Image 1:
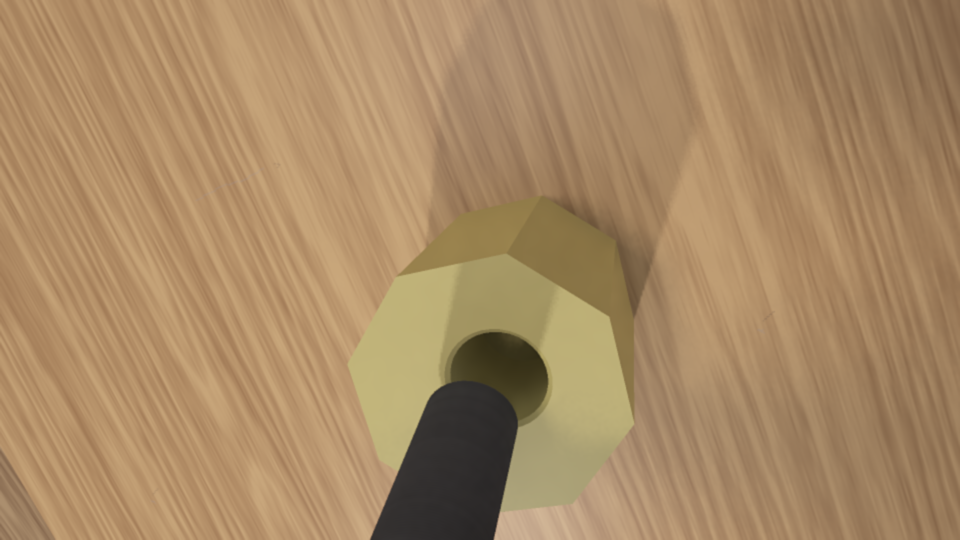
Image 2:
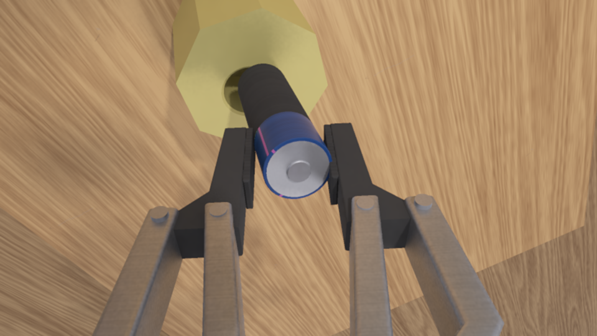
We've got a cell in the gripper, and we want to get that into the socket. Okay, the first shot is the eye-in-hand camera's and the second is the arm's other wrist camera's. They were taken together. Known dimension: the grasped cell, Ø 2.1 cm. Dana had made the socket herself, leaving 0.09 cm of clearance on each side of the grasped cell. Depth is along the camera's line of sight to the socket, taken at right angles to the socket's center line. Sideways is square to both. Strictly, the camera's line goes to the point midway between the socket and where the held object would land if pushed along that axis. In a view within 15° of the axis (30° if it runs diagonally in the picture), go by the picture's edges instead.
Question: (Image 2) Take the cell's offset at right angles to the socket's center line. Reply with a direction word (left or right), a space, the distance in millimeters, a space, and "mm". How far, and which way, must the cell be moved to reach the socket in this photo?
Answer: left 5.8 mm

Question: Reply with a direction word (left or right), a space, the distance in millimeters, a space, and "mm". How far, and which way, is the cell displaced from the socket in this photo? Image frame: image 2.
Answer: right 5.8 mm

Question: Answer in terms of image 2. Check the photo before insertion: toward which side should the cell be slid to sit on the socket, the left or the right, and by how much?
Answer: The left, 5.8 mm

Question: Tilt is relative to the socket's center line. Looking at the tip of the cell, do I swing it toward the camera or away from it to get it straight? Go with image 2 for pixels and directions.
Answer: Toward

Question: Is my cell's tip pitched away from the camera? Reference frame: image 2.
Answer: Yes.

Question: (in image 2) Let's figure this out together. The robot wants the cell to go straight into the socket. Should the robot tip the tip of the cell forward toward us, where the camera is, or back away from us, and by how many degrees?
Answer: Forward toward us, 9 degrees.

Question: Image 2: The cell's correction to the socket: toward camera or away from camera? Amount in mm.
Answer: Away from camera, 4.9 mm.
